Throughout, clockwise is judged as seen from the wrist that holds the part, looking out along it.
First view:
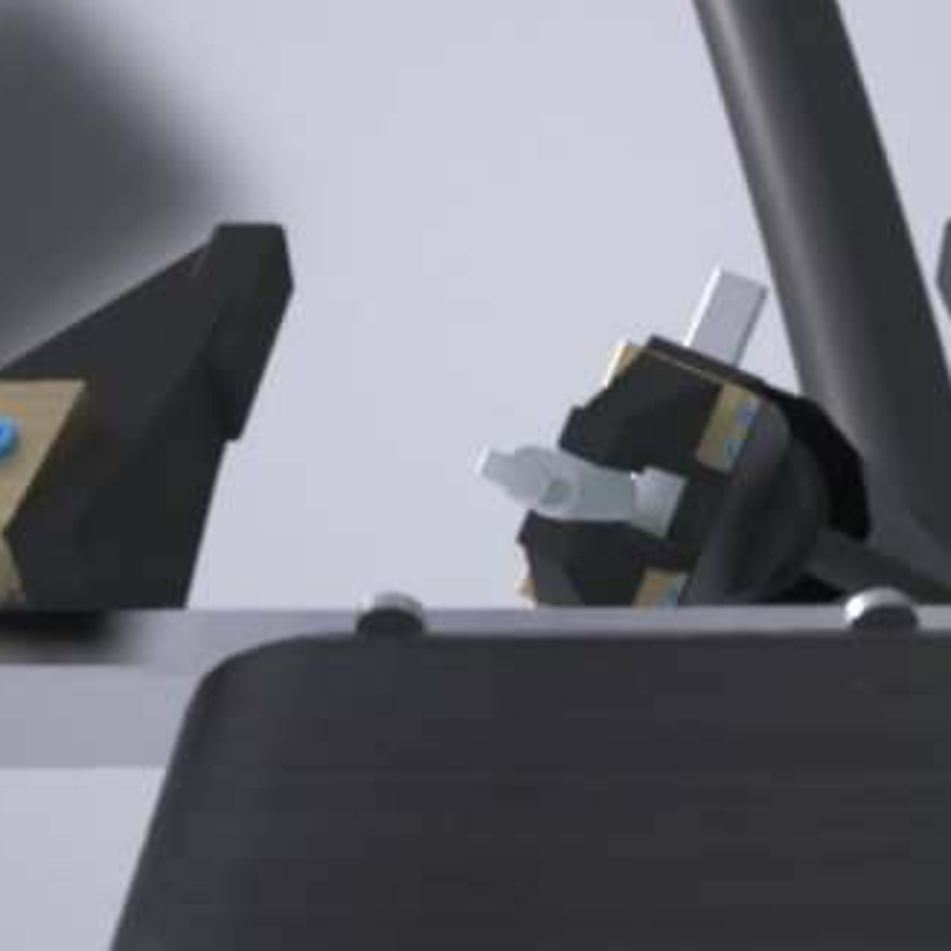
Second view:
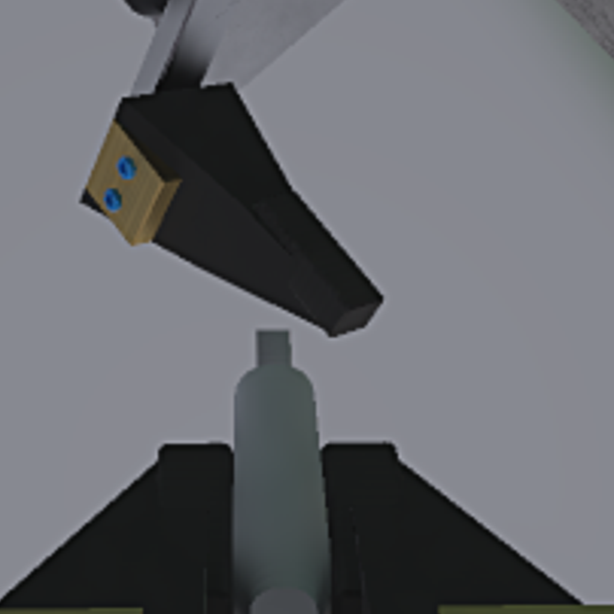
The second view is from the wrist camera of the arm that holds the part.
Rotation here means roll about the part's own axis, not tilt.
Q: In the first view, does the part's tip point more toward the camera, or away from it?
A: toward
